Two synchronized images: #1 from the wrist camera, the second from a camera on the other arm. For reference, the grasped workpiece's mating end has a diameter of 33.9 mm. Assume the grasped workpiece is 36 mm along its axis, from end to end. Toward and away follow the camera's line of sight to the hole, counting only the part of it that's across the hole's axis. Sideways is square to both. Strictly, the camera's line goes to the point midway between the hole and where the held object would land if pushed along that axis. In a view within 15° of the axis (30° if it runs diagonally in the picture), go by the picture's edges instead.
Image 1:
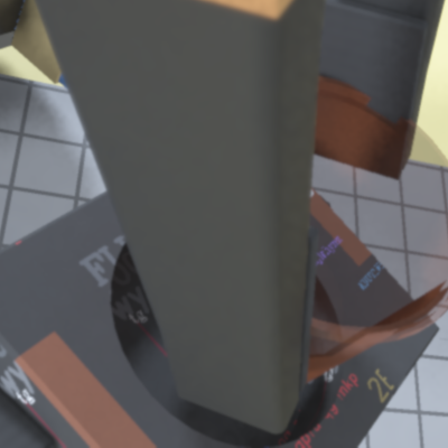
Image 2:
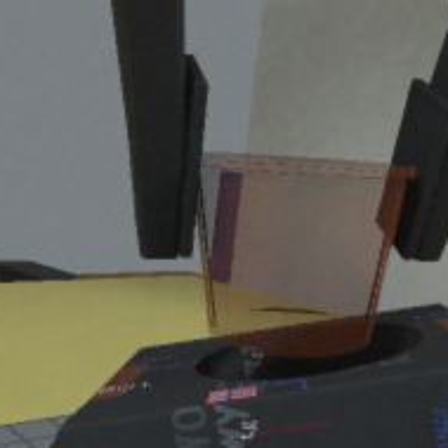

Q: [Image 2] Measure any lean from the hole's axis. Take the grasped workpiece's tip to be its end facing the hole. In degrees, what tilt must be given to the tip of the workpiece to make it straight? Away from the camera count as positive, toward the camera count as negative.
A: -6.2°

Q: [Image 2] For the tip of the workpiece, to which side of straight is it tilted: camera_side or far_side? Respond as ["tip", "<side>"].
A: ["tip", "far_side"]

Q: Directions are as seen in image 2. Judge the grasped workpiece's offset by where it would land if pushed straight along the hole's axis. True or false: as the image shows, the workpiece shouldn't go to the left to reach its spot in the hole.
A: True

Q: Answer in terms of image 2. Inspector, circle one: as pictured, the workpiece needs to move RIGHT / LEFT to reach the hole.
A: Right

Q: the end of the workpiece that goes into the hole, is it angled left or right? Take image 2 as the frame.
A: left

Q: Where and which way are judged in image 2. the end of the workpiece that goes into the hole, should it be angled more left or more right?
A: right
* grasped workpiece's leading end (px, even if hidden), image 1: (261, 300)
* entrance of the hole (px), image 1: (236, 317)
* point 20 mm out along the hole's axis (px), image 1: (297, 261)
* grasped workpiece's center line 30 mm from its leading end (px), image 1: (325, 214)
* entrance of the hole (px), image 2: (308, 347)
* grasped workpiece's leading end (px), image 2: (289, 331)
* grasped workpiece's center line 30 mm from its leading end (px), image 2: (298, 188)
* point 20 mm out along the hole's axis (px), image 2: (295, 254)
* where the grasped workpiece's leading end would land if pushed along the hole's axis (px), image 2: (292, 349)
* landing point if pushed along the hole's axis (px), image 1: (249, 310)

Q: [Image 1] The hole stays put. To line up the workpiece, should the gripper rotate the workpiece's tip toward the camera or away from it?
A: Rotate the tip 11.6° toward the camera.

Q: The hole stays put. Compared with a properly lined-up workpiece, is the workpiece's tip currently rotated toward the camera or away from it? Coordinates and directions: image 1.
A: The tip is rotated 11.6° away from the camera.

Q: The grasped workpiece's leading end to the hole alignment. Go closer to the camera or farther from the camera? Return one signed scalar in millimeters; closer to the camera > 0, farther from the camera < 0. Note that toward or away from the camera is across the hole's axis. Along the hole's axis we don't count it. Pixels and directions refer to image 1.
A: 3.5

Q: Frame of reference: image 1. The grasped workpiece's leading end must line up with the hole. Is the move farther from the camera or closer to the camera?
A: closer
